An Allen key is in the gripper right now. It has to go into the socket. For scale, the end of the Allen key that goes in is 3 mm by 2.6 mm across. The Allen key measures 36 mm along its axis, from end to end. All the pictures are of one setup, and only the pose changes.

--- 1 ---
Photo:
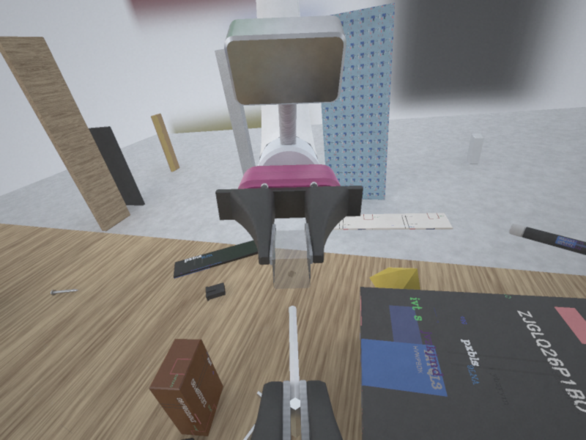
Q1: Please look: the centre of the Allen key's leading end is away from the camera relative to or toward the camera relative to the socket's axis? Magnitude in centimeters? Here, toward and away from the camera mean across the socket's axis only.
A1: 0.00 cm
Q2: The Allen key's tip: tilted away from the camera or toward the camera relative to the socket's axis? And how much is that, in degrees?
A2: 0.0 deg
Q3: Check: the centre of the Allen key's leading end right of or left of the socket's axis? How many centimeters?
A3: 0.00 cm
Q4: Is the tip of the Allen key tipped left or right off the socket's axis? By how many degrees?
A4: 0.0 deg
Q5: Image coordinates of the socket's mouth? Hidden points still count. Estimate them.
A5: [291, 274]
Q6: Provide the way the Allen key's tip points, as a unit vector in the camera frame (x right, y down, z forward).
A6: [-0.01, -0.45, 0.89]
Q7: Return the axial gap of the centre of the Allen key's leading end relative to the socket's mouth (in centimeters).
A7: 2.02 cm

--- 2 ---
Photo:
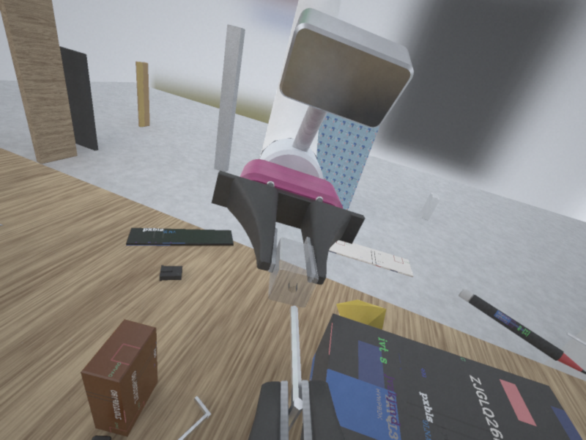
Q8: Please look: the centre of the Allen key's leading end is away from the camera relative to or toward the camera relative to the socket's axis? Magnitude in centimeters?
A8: Away, 0.02 cm
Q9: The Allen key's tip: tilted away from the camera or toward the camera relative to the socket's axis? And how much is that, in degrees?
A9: Toward, 0.2 deg
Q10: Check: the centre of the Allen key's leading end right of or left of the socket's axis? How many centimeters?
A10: 0.00 cm
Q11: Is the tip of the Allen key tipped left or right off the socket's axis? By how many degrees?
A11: Right, 0.3 deg
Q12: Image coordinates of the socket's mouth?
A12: [292, 289]
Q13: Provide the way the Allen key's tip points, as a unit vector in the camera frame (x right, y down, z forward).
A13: [-0.01, -0.45, 0.89]
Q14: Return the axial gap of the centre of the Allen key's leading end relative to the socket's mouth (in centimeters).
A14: 1.01 cm

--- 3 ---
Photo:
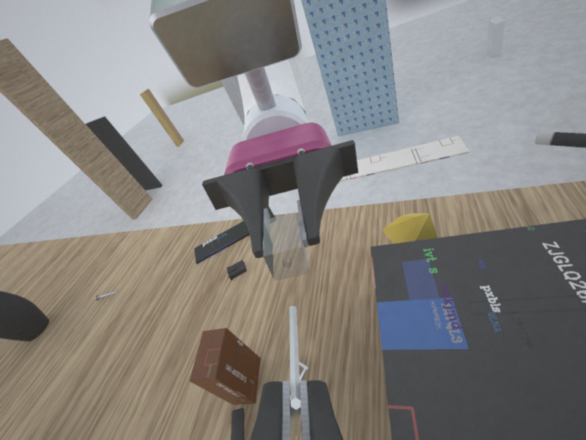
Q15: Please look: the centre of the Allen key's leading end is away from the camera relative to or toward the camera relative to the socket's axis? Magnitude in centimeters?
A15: Away, 0.26 cm
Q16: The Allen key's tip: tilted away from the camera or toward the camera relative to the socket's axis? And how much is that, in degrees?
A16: Away, 10.5 deg
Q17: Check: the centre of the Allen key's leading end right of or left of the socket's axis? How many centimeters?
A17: Right, 0.08 cm
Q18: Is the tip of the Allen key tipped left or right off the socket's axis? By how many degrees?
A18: Right, 2.4 deg
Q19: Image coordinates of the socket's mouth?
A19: [287, 265]
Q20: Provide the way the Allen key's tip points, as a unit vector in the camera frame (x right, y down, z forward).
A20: [-0.01, -0.45, 0.89]
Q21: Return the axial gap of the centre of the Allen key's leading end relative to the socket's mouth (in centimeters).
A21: 1.96 cm
